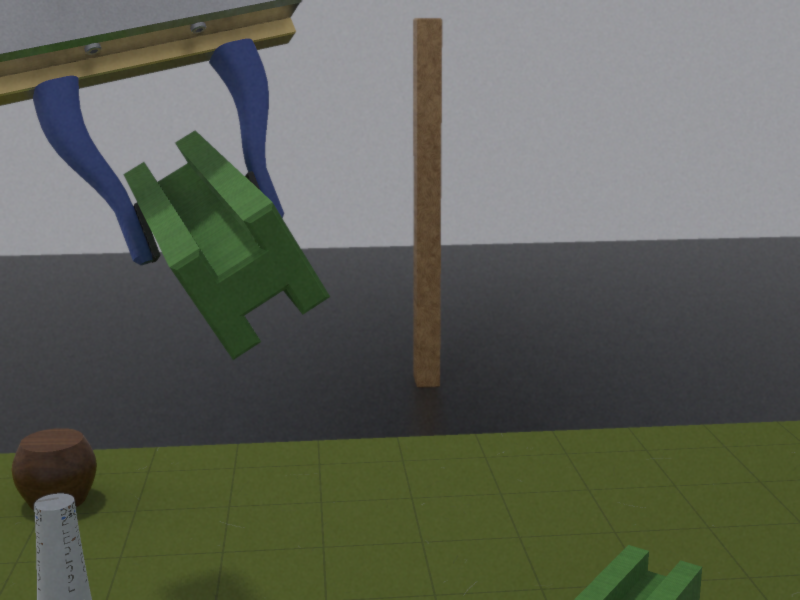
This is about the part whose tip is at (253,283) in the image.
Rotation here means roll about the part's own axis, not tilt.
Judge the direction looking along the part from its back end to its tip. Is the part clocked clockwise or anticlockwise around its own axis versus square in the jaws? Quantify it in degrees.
clockwise, 19.7°
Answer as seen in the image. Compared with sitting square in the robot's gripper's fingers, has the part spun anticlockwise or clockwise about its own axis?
anticlockwise
